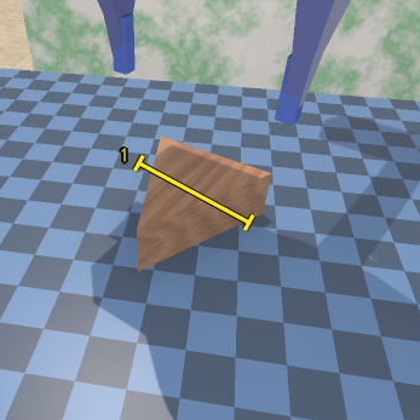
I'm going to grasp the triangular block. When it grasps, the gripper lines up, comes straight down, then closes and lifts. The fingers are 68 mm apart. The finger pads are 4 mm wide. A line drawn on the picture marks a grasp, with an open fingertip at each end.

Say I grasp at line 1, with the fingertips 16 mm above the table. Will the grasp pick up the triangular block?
Yes.
